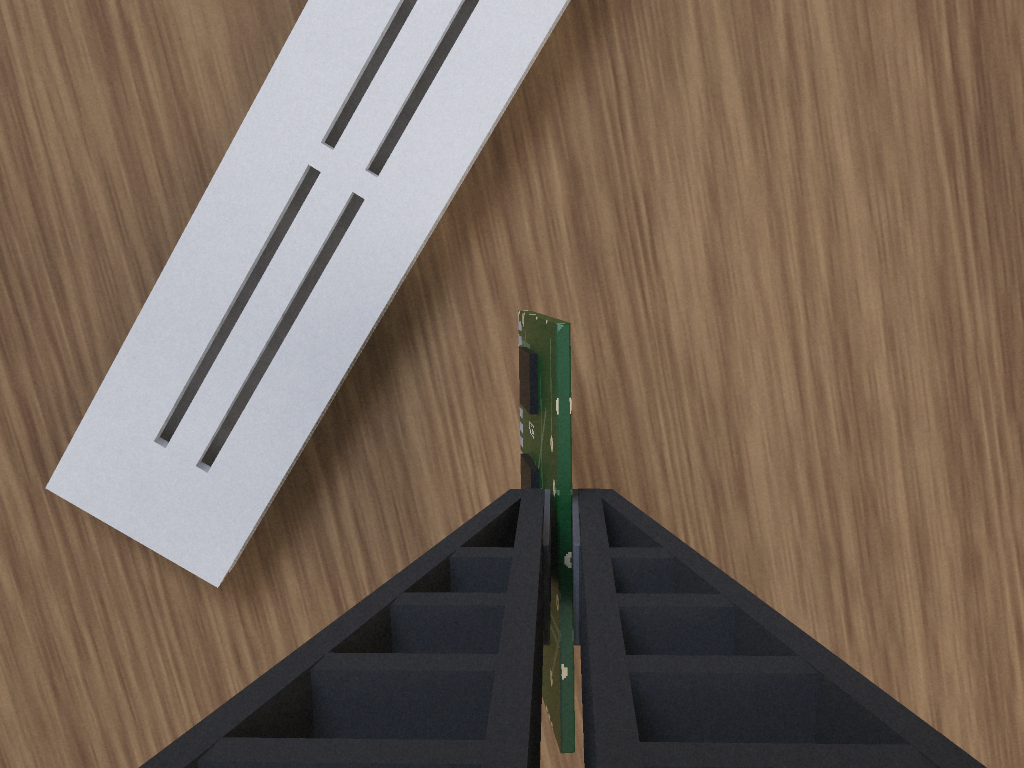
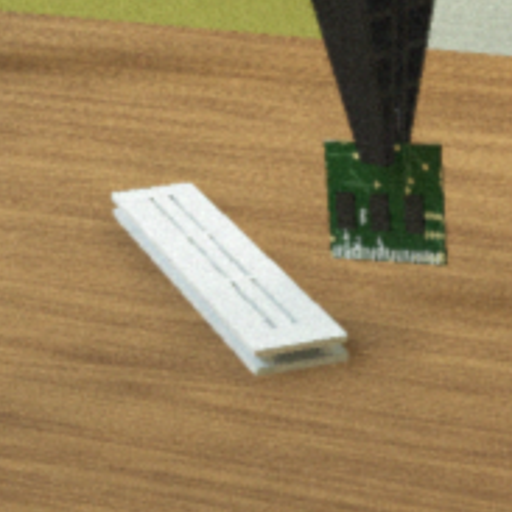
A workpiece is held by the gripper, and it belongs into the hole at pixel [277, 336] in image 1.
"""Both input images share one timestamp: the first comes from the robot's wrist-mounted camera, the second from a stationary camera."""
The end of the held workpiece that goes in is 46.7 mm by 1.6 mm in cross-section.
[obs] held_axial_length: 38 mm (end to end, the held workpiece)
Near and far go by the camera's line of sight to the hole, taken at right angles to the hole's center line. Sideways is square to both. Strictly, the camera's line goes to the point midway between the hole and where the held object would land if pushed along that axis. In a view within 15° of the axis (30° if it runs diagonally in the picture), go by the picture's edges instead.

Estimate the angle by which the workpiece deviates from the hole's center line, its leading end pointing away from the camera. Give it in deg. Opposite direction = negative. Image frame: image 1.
10.1
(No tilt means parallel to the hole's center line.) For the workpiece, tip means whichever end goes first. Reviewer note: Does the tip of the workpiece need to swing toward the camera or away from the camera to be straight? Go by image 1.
The tip needs to swing 10.1° toward the camera.
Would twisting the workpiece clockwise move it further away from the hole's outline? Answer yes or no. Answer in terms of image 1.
No
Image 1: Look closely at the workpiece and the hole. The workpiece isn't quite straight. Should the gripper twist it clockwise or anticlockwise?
clockwise
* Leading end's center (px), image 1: (526, 476)
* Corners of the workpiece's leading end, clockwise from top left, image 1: (518, 313), (529, 313), (534, 634), (523, 635)
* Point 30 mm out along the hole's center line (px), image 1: (213, 382)
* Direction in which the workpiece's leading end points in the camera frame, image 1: [-0.10, -0.10, 0.99]
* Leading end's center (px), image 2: (388, 261)
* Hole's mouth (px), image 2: (274, 300)
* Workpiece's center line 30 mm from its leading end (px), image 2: (383, 168)
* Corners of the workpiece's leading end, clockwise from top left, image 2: (332, 258), (335, 257), (446, 265), (443, 265)
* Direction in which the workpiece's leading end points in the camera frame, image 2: [0.03, 0.95, 0.30]
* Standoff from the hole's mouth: 6 mm
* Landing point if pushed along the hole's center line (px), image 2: (389, 278)
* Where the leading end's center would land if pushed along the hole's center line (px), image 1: (527, 464)
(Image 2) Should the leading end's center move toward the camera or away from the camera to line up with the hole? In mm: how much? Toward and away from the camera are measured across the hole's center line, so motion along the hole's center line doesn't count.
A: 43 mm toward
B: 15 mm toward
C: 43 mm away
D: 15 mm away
B
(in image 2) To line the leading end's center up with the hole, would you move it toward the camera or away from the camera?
Toward
